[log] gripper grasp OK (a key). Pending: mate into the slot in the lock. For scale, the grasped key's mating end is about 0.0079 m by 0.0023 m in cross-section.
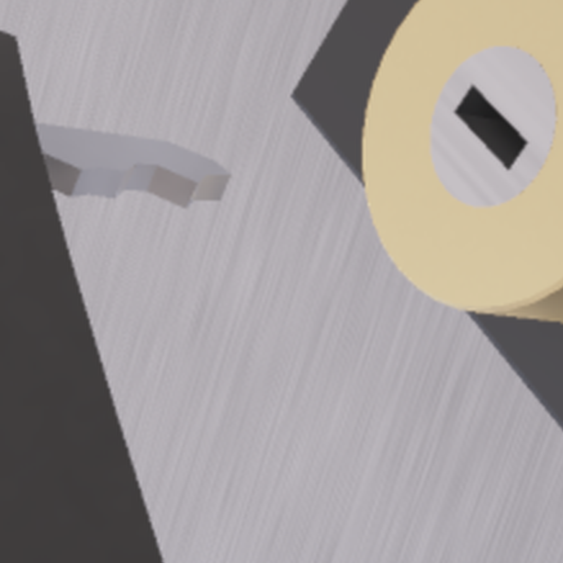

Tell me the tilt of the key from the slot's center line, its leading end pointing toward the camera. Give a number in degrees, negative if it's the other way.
-4
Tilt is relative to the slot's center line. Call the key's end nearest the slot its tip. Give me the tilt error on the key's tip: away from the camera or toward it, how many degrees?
Away from the camera, 4°
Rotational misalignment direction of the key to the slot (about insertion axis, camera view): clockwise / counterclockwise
counterclockwise
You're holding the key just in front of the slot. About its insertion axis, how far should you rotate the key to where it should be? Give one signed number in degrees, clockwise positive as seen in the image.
+10°
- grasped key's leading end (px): (217, 180)
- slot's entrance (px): (490, 126)
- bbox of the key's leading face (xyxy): [203, 160, 231, 200]
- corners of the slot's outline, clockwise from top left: (472, 83), (529, 142), (509, 171), (454, 112)
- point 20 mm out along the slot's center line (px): (308, 93)
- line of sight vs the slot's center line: 45°
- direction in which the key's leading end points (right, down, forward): [0.87, 0.09, 0.49]
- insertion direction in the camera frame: [0.90, 0.11, 0.43]
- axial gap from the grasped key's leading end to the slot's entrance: 27 mm
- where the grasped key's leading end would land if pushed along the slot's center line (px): (471, 218)
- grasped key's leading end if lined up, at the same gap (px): (237, 79)
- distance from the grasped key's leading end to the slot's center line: 8 mm
